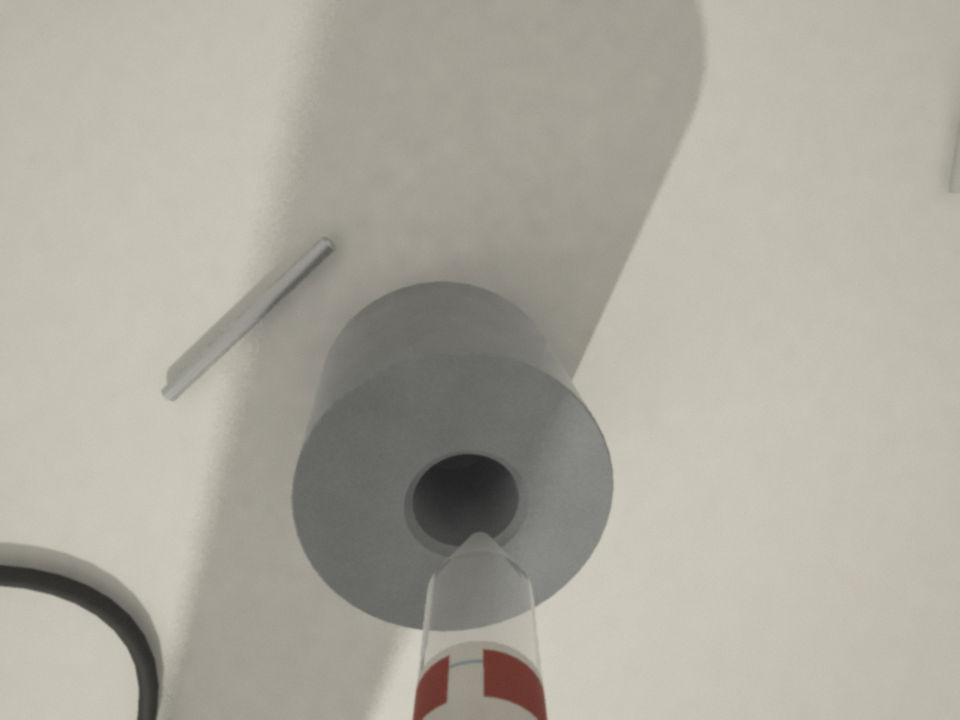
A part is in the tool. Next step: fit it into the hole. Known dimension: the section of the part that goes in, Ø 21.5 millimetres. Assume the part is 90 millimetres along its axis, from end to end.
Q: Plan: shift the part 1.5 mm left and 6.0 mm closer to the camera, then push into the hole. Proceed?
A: No. Tilt the part's tail end 6 degrees right and 3 degrees farther from the camera, pivoting on its tip. Then make that move, and slide it straight in.

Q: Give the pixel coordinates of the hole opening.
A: (466, 506)

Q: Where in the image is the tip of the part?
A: (479, 542)

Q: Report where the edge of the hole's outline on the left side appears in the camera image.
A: (413, 516)

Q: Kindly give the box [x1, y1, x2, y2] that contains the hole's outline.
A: [412, 458, 519, 551]

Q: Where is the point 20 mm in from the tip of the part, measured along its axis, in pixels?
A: (479, 598)

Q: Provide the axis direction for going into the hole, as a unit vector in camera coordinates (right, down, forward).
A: [-0.11, -0.35, 0.93]

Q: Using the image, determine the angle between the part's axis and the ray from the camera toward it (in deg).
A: 34

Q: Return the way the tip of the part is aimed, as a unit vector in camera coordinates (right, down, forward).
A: [0.00, -0.32, 0.95]

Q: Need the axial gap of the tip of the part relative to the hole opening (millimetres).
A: 6.4

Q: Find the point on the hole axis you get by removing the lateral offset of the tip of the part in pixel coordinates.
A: (469, 521)

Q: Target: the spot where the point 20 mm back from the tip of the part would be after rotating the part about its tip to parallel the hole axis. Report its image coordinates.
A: (490, 600)

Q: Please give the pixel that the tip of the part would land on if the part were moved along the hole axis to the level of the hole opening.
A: (476, 526)
